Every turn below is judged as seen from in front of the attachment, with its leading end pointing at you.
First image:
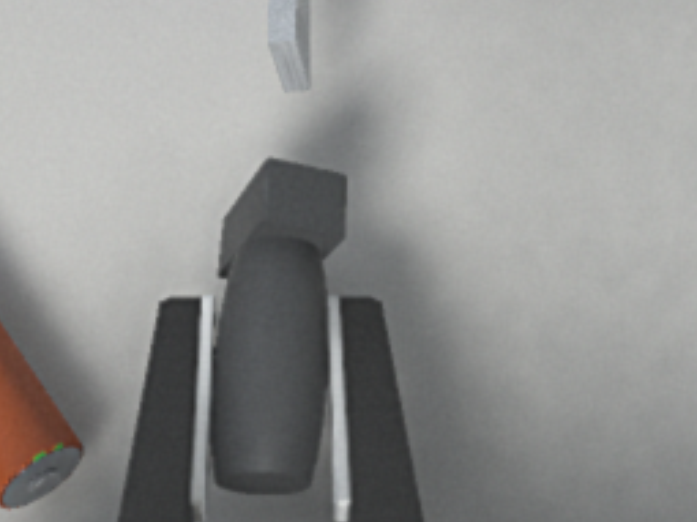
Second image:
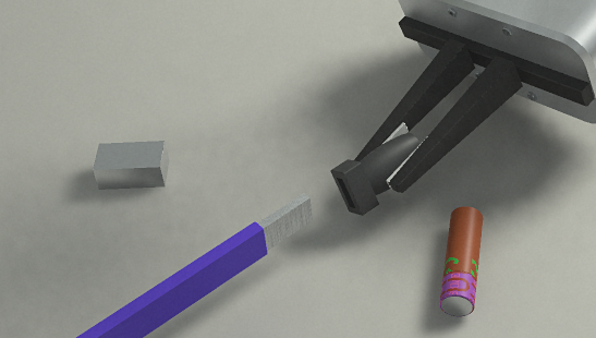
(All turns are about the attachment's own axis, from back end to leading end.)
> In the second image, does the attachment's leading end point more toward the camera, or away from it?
Toward
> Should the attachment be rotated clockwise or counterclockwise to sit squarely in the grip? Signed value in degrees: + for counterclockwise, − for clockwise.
-19
